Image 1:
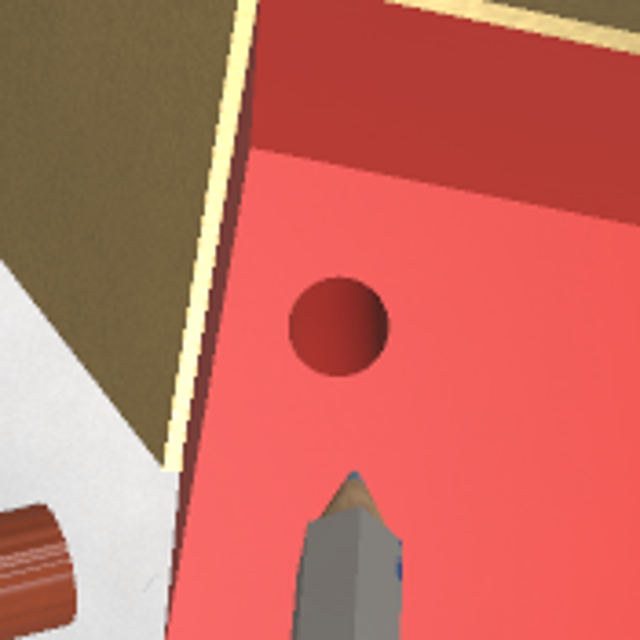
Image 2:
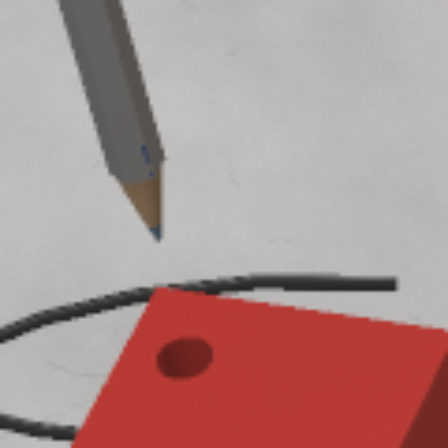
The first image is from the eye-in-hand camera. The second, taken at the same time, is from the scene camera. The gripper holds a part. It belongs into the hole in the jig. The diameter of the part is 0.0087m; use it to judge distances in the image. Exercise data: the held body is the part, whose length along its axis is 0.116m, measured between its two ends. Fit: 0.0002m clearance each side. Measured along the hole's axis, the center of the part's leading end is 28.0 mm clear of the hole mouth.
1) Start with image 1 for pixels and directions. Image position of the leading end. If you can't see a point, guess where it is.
x=354, y=475

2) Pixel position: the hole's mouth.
x=338, y=327

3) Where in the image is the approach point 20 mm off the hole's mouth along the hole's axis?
x=339, y=426

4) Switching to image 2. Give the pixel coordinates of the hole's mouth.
x=184, y=358

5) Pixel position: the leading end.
x=158, y=239

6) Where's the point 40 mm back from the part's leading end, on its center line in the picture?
x=102, y=44

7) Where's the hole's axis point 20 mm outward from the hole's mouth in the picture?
x=161, y=272

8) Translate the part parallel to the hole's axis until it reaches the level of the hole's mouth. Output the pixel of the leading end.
x=191, y=360

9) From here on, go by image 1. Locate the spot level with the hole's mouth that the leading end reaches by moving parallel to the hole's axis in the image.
x=352, y=332

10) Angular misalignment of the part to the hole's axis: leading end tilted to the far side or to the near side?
far side

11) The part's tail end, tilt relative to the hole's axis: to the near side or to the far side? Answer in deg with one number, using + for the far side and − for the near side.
-3

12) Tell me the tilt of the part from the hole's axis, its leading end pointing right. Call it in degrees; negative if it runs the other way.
2
